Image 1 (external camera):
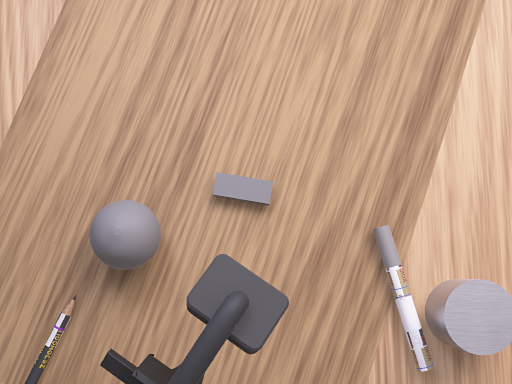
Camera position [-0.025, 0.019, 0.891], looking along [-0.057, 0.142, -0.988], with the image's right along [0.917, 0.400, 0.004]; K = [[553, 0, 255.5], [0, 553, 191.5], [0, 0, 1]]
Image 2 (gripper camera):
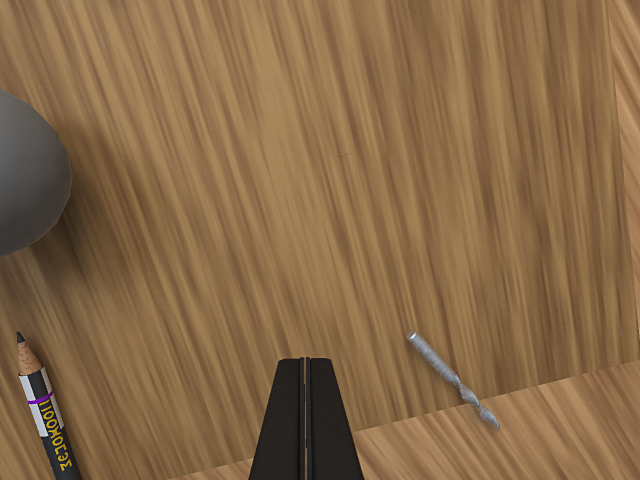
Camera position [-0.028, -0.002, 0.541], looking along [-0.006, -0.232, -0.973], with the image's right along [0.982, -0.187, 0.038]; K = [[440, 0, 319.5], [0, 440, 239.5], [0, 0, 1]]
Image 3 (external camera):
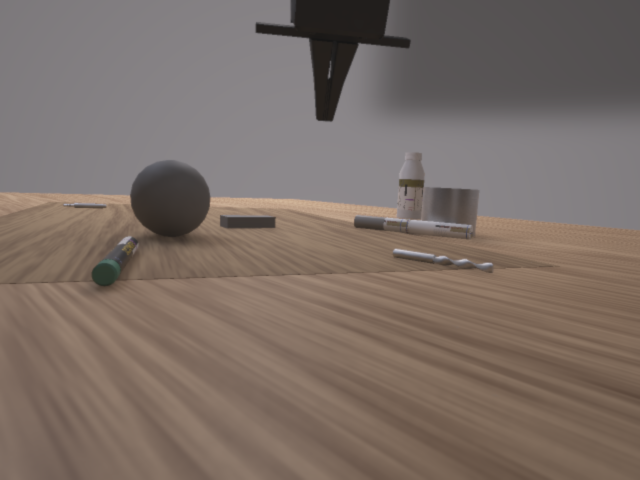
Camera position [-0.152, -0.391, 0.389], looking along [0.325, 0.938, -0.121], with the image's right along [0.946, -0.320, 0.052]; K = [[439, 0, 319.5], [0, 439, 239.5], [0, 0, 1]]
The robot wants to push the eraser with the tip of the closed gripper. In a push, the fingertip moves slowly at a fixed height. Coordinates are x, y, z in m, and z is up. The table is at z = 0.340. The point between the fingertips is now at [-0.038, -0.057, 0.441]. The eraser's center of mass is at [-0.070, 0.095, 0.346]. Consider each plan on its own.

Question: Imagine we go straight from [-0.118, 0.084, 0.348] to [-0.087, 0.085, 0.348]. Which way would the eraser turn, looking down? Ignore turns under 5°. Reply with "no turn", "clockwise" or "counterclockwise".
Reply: counterclockwise

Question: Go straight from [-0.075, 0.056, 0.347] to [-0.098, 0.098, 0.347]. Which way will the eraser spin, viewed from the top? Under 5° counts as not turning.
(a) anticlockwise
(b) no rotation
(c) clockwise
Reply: c

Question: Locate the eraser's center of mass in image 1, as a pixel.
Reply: [243, 188]

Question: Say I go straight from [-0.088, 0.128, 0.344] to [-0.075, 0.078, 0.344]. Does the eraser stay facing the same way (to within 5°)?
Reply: No.

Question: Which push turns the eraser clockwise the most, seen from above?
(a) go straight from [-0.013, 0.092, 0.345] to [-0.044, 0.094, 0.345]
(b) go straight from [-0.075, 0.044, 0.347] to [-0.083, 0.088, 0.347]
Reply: (b)

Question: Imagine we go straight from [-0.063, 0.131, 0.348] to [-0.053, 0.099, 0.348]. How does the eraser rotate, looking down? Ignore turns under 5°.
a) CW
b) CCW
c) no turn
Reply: a

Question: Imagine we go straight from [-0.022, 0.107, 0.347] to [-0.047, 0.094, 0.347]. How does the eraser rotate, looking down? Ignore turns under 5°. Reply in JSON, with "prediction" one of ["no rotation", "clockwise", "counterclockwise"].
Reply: {"prediction": "clockwise"}

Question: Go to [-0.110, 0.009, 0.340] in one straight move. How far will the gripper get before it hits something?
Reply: About 0.131 m

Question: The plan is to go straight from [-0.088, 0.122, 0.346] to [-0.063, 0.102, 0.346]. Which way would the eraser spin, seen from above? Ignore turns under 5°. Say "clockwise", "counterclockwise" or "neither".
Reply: clockwise

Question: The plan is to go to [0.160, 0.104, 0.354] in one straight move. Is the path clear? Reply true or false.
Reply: false

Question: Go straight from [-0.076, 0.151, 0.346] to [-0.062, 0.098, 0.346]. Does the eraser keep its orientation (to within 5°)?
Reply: No.

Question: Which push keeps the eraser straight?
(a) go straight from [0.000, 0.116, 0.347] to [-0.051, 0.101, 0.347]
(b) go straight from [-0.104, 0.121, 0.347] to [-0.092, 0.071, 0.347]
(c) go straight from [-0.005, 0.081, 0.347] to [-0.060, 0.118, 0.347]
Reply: (a)
